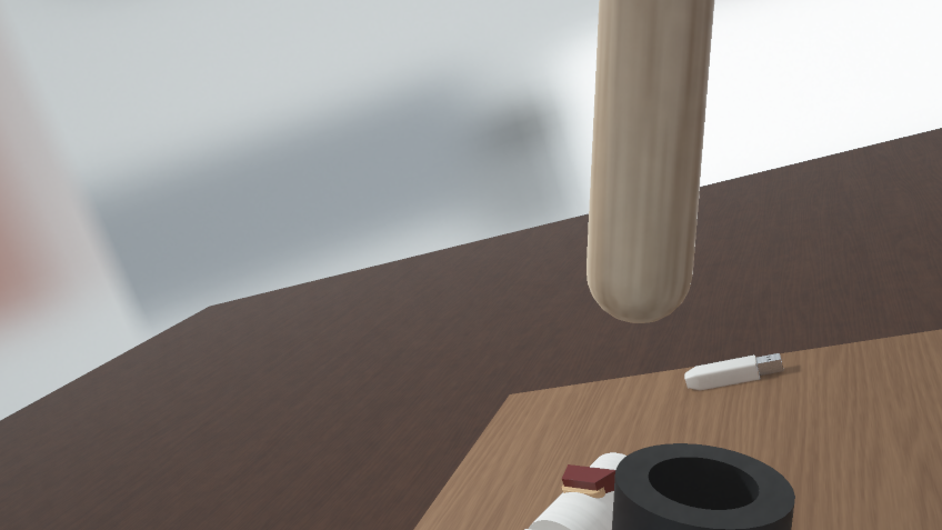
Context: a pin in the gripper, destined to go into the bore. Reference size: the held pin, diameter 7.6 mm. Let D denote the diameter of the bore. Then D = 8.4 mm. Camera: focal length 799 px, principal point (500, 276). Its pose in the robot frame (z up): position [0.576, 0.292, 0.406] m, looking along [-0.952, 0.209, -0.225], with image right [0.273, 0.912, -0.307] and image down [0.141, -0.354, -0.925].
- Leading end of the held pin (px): (635, 320)
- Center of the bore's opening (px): (703, 481)
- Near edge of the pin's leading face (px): (634, 327)
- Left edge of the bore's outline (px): (648, 474)
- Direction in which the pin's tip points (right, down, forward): [-0.02, 0.97, 0.24]
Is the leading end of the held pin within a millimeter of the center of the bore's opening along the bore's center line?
No
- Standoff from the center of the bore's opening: 13.0 mm
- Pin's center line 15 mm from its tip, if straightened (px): (649, 111)
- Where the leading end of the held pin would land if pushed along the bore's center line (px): (625, 481)
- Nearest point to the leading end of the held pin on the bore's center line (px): (717, 321)
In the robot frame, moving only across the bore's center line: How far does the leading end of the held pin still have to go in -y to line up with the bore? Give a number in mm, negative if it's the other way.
-5.5
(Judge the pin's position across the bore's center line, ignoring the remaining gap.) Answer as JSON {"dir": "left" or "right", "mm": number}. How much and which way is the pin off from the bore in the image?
{"dir": "left", "mm": 5.8}
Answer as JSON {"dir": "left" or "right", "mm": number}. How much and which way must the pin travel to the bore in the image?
{"dir": "right", "mm": 5.8}
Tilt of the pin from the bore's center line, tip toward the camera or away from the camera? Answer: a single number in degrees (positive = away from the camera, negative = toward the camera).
0
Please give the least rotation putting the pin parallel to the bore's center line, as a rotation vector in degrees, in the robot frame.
[0, 0, 0]
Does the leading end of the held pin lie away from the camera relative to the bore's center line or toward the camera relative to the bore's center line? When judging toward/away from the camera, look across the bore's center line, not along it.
Toward
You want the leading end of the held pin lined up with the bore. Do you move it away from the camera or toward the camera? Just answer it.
Away
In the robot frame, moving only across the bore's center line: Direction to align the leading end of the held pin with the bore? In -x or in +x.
+x
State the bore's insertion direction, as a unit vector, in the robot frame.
[-0.10, -0.31, -0.95]
